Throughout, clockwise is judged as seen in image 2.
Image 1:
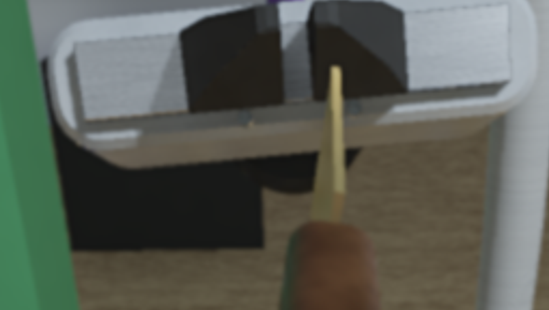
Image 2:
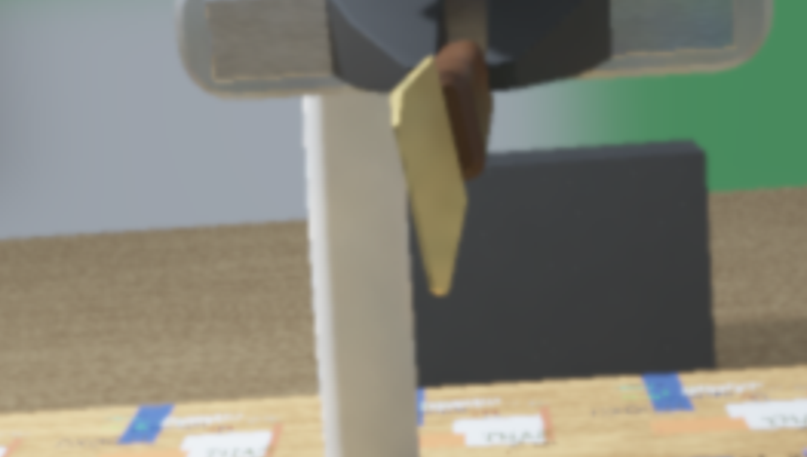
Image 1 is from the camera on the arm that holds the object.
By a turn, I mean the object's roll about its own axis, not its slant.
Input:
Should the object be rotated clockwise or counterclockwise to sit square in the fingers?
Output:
clockwise
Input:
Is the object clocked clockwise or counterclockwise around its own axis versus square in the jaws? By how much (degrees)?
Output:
9° counterclockwise
